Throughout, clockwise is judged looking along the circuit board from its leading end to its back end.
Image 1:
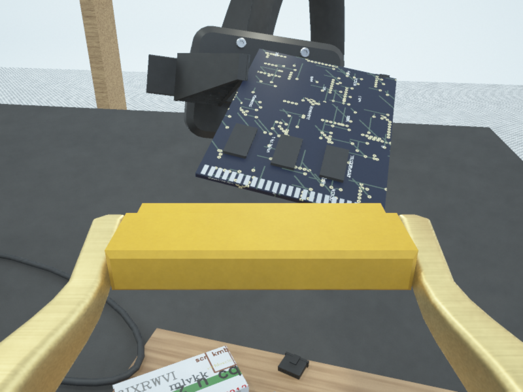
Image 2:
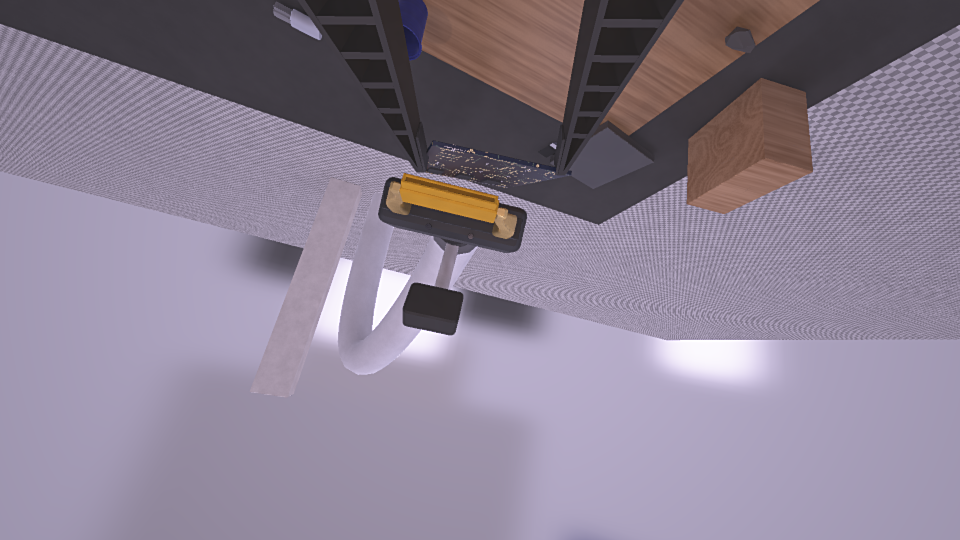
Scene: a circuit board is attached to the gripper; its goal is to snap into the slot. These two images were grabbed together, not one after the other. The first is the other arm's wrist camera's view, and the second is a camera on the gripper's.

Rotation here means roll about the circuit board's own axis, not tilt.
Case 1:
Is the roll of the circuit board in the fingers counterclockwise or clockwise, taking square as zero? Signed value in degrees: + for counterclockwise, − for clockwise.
7
